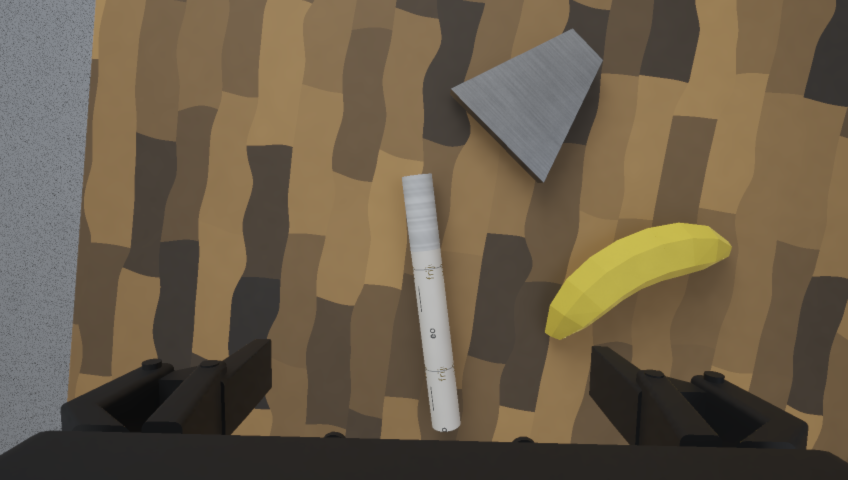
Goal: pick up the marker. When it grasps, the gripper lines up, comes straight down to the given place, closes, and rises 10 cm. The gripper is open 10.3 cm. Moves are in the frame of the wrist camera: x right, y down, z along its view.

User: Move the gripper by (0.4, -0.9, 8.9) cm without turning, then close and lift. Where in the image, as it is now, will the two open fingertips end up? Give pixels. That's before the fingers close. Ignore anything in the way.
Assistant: (336, 300) and (535, 304)

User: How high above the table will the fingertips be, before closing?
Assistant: 2.3 cm

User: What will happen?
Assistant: The fingers miss it, and close on air.
